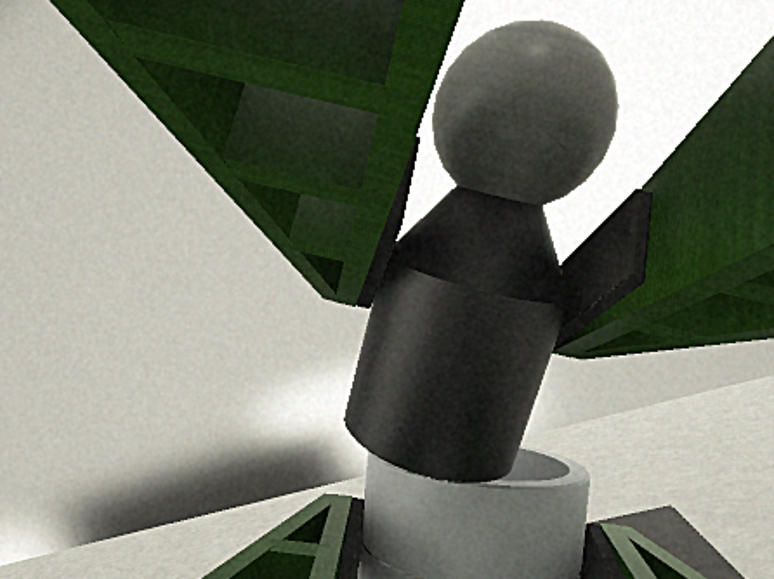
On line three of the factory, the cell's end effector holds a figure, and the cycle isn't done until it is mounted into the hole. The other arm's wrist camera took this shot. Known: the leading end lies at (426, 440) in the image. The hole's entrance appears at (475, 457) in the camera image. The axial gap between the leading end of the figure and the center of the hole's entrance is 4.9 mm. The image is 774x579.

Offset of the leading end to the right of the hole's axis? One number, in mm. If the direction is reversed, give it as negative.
-7.1

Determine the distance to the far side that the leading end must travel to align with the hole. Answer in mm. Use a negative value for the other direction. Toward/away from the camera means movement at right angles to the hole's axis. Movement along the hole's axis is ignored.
+16.2
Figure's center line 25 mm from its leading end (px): (480, 260)
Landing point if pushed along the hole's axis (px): (423, 476)
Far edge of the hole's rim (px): (474, 440)

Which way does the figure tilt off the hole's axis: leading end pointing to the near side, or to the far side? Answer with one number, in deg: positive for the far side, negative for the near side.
+11.4

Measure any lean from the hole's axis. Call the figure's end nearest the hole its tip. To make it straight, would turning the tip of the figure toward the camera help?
Yes
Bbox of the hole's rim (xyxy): [387, 438, 569, 481]
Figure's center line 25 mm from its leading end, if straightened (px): (442, 253)

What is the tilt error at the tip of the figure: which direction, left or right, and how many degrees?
Left, 11.2°

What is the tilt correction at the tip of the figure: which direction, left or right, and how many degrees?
Right, 11.2°

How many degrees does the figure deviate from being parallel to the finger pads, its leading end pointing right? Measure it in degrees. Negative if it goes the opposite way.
0.0
